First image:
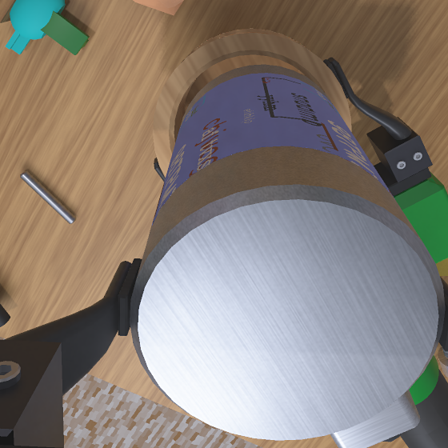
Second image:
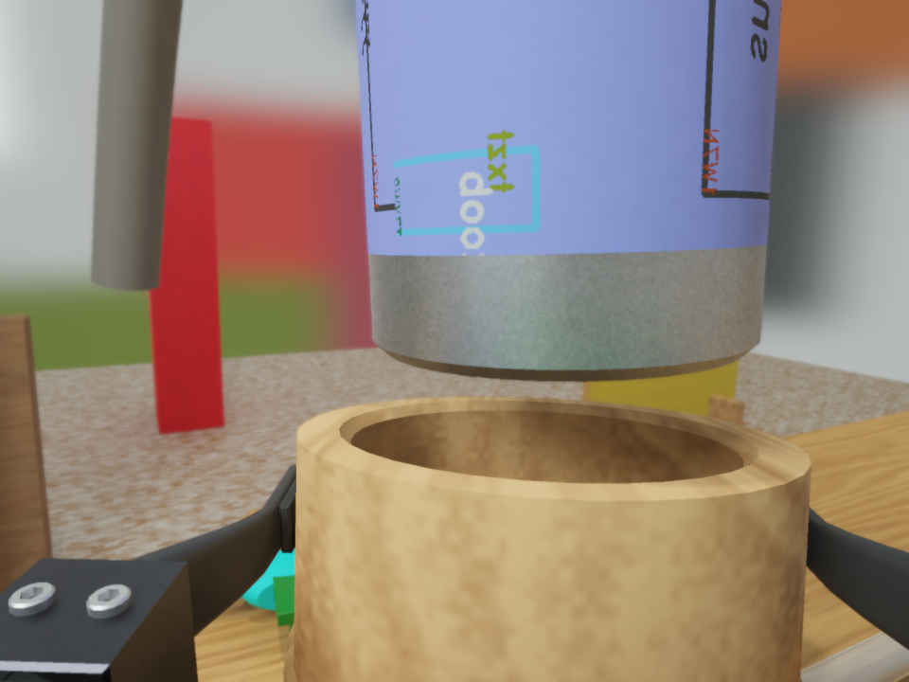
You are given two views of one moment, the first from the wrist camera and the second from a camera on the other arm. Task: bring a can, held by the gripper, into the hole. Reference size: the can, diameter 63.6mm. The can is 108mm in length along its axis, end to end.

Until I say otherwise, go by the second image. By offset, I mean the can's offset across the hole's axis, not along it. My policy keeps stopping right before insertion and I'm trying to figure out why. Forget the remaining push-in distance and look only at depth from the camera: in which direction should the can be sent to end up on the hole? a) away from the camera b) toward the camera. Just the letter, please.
a
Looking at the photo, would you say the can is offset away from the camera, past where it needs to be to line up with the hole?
No
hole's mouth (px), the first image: [251, 134]
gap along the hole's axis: 15.8 mm
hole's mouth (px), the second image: [539, 428]
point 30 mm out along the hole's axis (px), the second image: [544, 259]
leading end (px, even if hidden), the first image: [259, 143]
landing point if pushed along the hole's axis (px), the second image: [554, 431]
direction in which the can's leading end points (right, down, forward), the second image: [0.03, 0.98, 0.17]
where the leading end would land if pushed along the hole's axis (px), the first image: [258, 135]
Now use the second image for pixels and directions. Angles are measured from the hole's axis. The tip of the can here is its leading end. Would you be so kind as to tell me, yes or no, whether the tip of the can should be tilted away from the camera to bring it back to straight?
No
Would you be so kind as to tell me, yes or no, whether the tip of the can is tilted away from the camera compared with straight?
Yes
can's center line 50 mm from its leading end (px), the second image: [557, 34]
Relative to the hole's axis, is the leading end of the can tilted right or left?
right
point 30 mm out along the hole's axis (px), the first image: [253, 151]
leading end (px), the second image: [557, 341]
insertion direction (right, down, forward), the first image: [0.03, -0.25, 0.97]
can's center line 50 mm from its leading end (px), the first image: [268, 201]
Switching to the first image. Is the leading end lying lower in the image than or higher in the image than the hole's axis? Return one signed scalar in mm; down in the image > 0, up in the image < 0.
0.3
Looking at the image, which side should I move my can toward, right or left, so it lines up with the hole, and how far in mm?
Left, 2.9 mm
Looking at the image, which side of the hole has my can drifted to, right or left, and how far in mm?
Right, 2.9 mm
